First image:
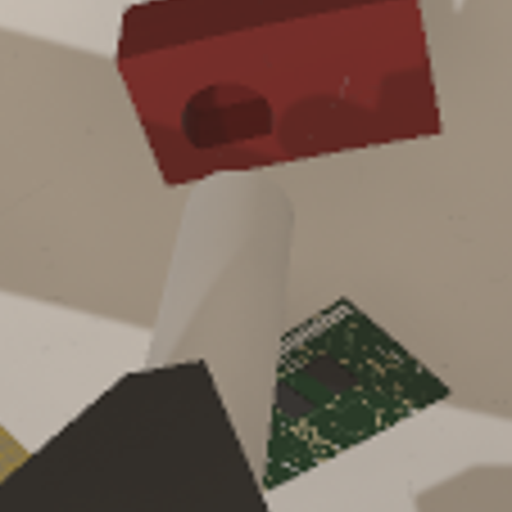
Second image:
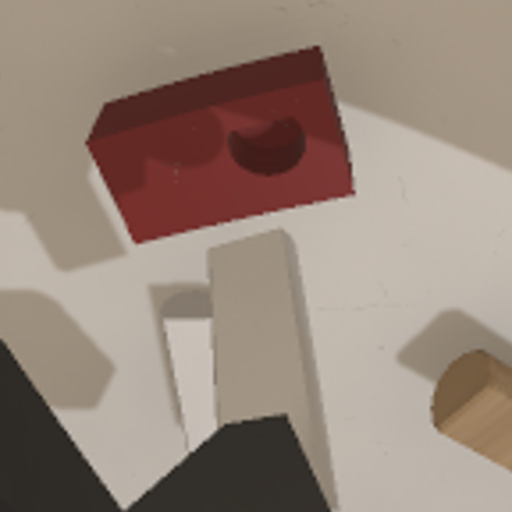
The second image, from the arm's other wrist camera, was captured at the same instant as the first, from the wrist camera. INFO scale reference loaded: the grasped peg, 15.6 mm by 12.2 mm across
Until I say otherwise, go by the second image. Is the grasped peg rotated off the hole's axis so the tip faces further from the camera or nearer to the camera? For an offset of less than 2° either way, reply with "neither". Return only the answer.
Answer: Nearer
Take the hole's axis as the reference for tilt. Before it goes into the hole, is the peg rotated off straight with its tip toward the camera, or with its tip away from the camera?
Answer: It's rotated with its tip toward the camera.
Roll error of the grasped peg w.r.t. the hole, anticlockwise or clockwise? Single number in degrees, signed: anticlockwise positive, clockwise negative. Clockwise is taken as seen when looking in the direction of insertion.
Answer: +1
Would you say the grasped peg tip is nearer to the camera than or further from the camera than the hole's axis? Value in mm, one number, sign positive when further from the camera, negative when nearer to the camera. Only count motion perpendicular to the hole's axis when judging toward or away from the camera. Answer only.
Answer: +5.6
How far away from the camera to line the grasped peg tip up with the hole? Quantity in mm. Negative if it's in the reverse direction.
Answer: -5.6
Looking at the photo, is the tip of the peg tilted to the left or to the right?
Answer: To the left.
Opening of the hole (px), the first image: [227, 121]
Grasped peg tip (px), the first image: [239, 215]
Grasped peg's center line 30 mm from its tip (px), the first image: [214, 354]
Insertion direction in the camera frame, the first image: [0.06, -0.79, 0.60]
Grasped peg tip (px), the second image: [252, 256]
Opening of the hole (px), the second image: [267, 143]
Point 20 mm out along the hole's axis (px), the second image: [264, 191]
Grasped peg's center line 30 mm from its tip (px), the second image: [266, 382]
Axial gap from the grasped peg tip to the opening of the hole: 33.0 mm
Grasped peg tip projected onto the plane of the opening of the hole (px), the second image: [259, 166]
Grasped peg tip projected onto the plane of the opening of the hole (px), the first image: [237, 94]
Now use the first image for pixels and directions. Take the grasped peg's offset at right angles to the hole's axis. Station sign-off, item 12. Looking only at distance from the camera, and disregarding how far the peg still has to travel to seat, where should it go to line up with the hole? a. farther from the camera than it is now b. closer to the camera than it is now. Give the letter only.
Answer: a
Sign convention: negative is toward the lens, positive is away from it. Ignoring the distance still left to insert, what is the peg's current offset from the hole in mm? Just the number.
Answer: -5.5
